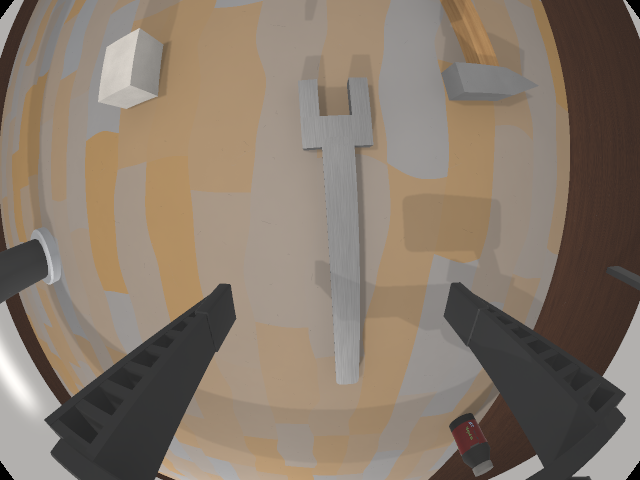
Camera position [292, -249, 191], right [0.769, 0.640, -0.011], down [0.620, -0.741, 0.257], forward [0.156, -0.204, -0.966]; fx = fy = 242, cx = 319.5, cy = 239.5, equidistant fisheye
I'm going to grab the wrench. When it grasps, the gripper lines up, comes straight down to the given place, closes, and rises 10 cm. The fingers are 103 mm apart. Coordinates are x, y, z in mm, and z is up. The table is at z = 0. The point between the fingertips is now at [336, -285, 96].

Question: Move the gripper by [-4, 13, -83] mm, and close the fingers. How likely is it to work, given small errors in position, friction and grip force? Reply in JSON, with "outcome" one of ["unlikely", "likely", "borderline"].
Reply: {"outcome": "borderline"}
